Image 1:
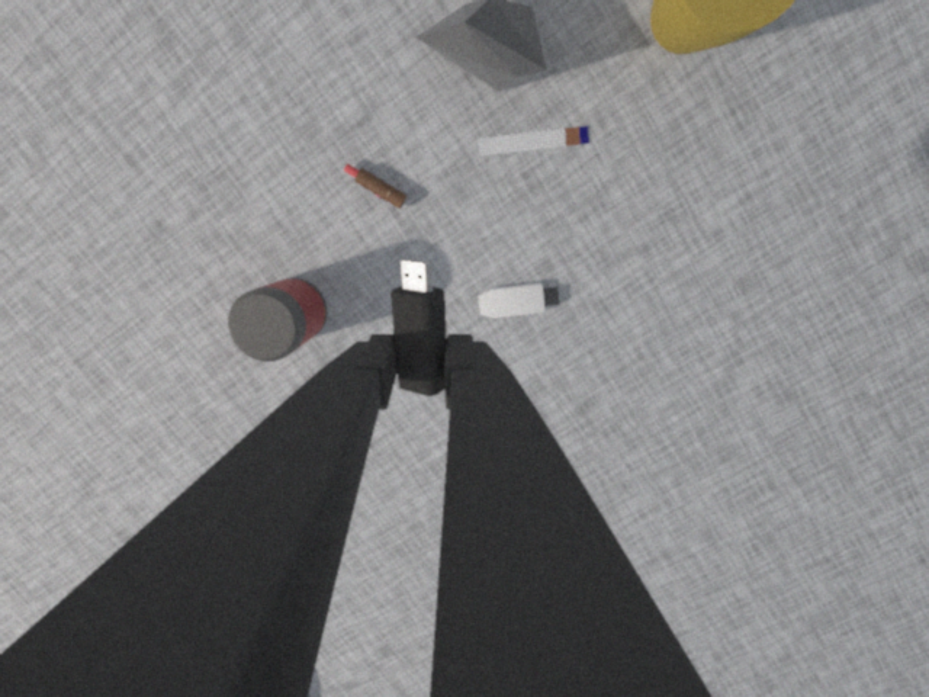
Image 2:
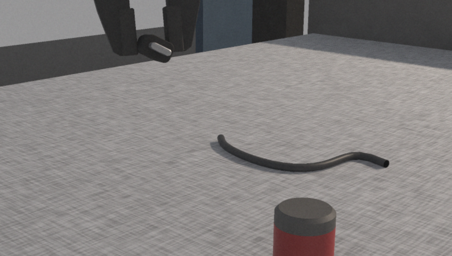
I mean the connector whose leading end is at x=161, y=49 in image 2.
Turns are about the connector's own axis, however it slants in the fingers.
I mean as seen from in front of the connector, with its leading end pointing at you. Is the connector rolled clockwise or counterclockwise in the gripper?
clockwise
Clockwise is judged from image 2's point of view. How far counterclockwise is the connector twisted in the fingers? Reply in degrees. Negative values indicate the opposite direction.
-30
